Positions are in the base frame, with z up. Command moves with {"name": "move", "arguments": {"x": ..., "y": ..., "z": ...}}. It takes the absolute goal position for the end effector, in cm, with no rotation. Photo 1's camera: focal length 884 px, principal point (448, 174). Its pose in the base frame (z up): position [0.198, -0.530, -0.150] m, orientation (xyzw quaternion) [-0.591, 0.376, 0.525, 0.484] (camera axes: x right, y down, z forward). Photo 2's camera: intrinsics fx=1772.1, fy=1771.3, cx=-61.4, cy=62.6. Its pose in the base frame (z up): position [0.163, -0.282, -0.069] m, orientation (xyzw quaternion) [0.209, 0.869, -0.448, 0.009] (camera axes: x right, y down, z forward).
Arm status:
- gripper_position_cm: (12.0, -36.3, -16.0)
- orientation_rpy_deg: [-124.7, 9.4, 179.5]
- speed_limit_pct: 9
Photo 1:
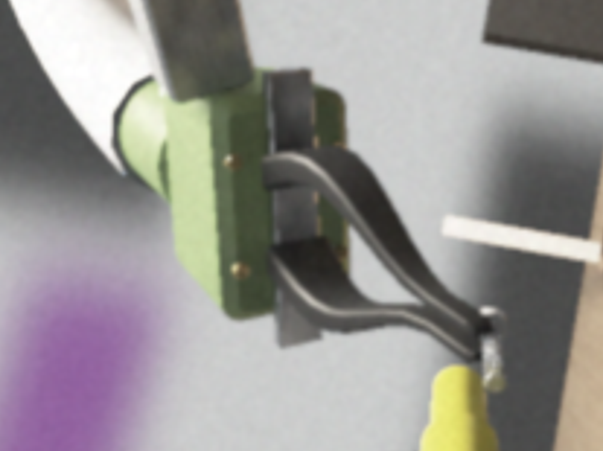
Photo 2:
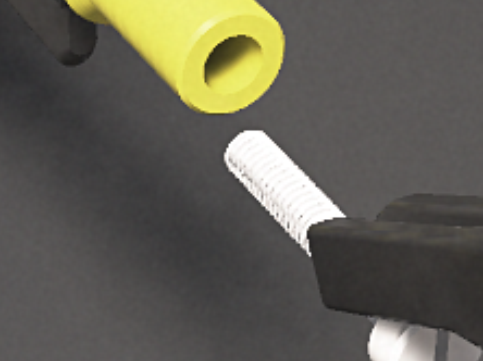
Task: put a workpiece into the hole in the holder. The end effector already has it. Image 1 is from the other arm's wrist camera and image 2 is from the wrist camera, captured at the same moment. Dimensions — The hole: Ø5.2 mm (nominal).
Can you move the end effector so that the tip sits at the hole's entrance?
{"name": "move", "arguments": {"x": 11.9, "y": -36.6, "z": -15.4}}
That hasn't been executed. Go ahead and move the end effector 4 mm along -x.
{"name": "move", "arguments": {"x": 11.6, "y": -36.3, "z": -16.0}}
